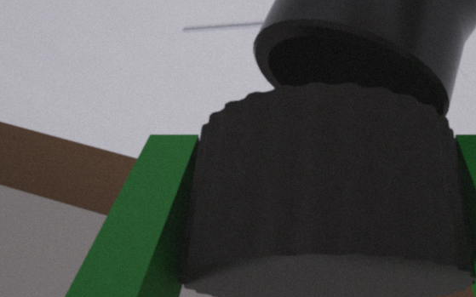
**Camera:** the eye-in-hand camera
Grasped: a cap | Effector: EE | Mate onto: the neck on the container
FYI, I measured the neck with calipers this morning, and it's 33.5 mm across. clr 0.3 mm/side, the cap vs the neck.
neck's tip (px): (345, 87)
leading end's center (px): (327, 146)
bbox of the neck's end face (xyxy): [255, 25, 443, 135]
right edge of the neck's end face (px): (438, 121)
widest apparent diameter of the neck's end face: 198 px
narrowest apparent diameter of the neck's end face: 91 px
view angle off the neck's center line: 63°
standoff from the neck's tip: 9.7 mm
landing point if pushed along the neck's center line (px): (345, 95)
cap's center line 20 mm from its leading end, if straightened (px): (280, 275)
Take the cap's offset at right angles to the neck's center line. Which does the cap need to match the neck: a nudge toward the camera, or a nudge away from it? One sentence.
It needs a nudge toward the camera.
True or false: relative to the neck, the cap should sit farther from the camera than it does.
False
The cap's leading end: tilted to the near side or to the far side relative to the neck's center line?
far side
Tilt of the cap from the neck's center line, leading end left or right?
left
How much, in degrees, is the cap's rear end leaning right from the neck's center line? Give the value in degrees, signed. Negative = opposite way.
+19
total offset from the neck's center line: 2.7 mm
